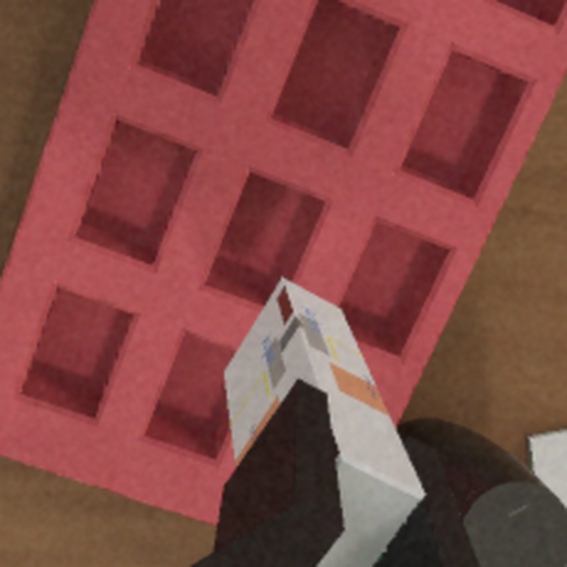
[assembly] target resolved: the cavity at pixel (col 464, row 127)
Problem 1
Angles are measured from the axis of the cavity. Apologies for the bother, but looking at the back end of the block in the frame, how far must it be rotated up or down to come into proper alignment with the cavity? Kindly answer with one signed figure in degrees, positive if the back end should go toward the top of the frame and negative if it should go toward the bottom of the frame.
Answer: +3°
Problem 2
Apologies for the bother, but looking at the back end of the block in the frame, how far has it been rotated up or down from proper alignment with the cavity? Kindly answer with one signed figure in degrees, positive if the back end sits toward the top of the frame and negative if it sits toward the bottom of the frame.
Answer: -3°
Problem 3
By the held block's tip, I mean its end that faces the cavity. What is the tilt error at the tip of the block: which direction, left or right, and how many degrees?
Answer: Left, 2°
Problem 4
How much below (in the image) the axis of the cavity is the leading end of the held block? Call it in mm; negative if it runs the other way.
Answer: 35.7
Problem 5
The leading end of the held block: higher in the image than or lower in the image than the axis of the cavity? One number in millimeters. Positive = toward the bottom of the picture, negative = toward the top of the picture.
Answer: 35.7
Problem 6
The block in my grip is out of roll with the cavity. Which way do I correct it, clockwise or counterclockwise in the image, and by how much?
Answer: Counterclockwise, by 8°.
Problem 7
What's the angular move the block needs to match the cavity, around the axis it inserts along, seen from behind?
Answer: 8 degrees counterclockwise
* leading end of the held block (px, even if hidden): [281, 339]
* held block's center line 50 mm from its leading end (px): [318, 471]
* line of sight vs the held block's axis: 23°
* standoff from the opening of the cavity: 28.7 mm
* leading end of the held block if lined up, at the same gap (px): [504, 148]
